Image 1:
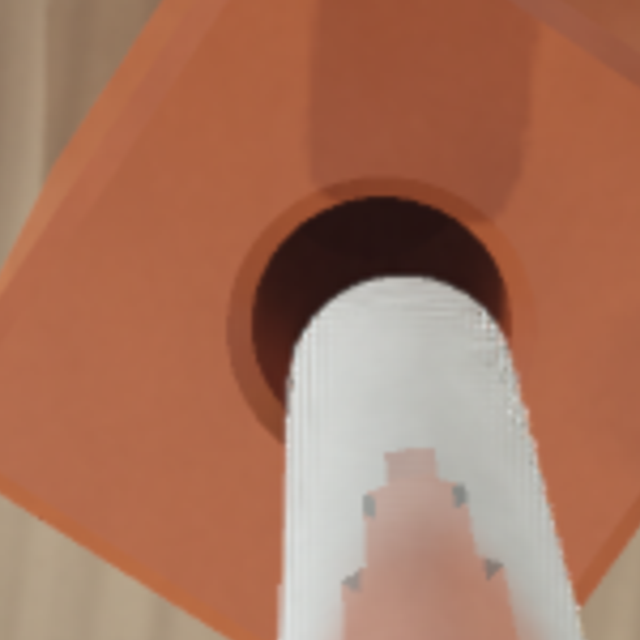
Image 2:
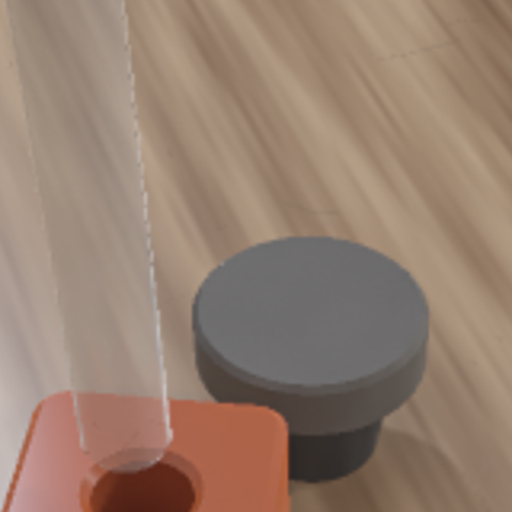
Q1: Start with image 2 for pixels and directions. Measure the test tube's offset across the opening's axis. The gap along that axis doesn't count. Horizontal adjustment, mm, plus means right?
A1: 0.9 mm
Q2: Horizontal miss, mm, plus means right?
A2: -0.9 mm
